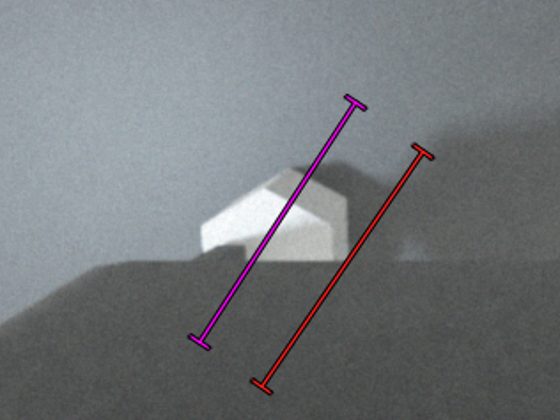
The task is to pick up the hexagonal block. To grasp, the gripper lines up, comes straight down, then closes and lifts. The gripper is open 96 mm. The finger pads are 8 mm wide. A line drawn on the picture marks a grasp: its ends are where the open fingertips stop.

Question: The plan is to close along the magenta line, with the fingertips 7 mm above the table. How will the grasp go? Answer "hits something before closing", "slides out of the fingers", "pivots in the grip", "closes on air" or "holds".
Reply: holds
